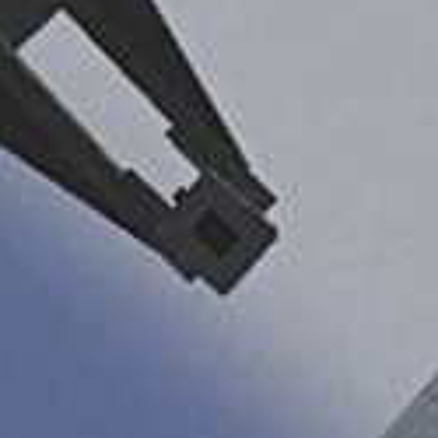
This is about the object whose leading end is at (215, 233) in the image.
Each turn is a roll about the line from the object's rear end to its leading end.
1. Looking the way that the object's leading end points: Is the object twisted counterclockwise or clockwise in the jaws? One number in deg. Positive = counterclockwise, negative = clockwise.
-5
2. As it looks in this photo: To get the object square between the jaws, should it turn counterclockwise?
No
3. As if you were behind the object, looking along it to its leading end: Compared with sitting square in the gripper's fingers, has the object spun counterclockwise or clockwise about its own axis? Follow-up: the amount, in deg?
5 deg clockwise
